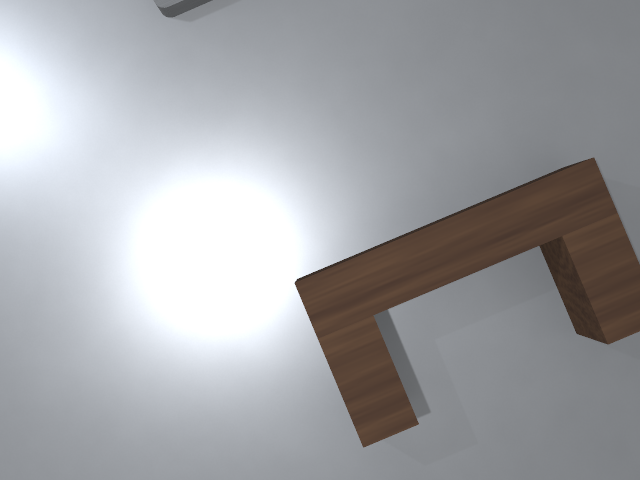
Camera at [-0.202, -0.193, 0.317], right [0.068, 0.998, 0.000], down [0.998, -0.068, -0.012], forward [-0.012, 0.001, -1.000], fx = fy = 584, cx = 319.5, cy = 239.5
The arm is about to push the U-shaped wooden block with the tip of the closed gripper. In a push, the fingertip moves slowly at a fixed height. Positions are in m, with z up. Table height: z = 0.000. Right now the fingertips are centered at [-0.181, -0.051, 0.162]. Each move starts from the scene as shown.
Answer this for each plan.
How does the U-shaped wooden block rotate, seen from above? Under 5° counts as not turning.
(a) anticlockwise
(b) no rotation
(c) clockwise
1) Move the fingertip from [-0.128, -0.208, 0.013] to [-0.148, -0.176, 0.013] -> b
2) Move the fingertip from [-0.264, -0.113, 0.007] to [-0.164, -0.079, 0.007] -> c
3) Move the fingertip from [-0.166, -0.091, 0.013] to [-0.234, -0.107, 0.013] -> a
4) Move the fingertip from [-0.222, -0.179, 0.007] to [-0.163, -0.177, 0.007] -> a
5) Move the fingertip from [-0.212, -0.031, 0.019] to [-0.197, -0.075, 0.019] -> b
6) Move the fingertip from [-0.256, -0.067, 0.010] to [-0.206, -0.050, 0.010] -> c
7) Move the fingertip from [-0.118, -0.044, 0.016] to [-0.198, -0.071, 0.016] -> a
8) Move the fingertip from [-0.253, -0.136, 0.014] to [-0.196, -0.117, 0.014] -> c
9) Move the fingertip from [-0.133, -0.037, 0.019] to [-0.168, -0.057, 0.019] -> a
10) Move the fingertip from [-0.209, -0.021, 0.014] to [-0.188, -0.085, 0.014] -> b
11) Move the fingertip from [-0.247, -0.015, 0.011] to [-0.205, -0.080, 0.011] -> b
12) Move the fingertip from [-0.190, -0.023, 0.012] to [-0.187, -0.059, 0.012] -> b
